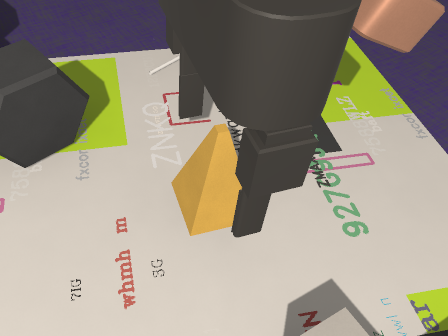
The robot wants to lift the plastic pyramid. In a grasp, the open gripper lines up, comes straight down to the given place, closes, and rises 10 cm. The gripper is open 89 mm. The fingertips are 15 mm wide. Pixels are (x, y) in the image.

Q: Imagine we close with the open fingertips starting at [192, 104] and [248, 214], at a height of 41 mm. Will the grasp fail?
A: No.
